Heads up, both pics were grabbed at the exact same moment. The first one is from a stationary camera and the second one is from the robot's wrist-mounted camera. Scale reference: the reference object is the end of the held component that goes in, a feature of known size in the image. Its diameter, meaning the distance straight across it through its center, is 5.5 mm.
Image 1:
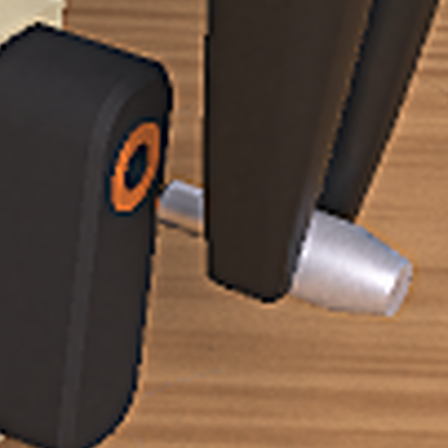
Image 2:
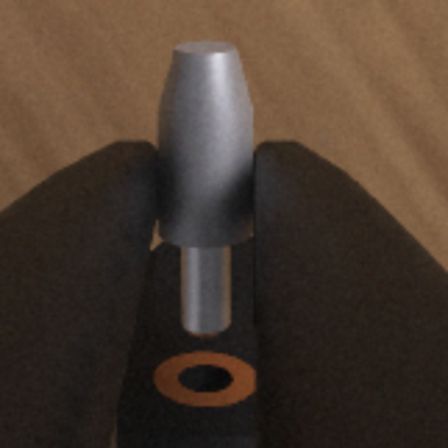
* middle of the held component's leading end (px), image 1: (162, 199)
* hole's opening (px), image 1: (136, 167)
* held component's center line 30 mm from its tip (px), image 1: (389, 285)
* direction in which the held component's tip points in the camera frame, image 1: [-0.86, -0.38, 0.34]
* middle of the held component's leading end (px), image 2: (205, 330)
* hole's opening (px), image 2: (205, 378)
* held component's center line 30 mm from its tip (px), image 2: (205, 59)
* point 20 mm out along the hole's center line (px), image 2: (212, 197)
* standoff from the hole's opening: 3.8 mm
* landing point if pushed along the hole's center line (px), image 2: (204, 363)
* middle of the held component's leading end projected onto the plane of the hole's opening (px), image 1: (134, 189)
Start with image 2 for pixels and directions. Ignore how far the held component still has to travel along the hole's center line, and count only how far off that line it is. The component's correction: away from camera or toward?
Toward the camera.
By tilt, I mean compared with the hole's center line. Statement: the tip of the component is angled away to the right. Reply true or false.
true
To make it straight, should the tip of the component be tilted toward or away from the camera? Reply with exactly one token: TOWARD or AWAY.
AWAY
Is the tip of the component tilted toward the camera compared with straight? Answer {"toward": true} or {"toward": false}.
{"toward": true}
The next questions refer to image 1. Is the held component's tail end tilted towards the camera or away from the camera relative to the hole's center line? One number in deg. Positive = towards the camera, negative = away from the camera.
-3
